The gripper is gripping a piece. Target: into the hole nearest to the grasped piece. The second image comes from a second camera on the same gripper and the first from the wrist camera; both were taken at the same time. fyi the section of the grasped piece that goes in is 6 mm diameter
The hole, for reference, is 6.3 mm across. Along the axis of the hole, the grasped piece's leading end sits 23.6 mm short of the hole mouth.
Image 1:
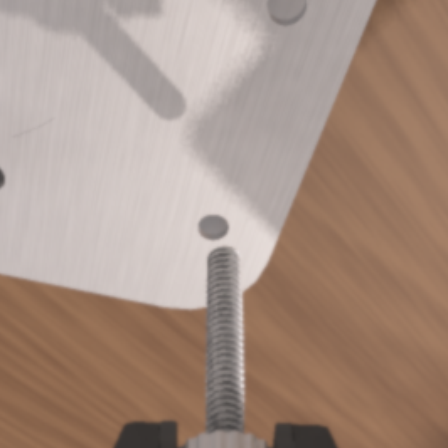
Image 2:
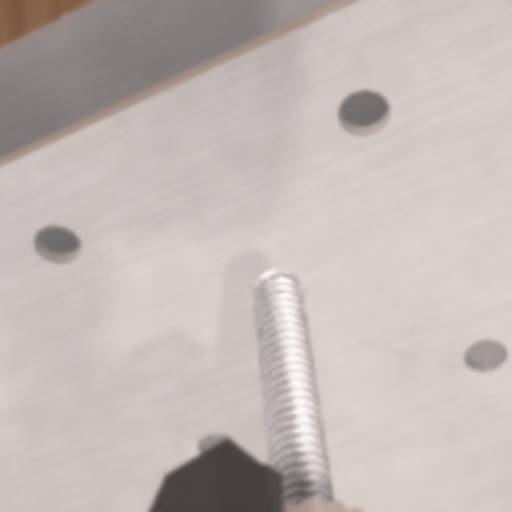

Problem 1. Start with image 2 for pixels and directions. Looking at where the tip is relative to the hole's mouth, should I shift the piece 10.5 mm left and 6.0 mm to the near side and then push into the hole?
No. That move goes the wrong way. Tilt the piece's tail end 5° left and 4° to the far side, pivoting on its tip. Move the piece 10.5 mm right and 6.0 mm to the near side. Then guide it straight in.
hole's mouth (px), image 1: [213, 227]
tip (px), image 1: [224, 257]
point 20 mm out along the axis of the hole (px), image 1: [212, 296]
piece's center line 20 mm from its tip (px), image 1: [224, 350]
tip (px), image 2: [277, 289]
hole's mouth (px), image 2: [364, 113]
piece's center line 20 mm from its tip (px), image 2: [292, 409]
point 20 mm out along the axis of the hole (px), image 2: [370, 221]
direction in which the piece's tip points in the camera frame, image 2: [-0.07, -0.76, 0.64]
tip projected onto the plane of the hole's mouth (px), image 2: [278, 160]
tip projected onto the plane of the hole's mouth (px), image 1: [223, 174]
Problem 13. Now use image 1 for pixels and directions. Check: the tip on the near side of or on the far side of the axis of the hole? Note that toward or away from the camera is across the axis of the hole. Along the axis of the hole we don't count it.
near side
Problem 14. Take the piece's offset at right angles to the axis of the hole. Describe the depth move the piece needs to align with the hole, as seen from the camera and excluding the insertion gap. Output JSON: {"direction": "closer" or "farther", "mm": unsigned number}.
{"direction": "farther", "mm": 11.9}
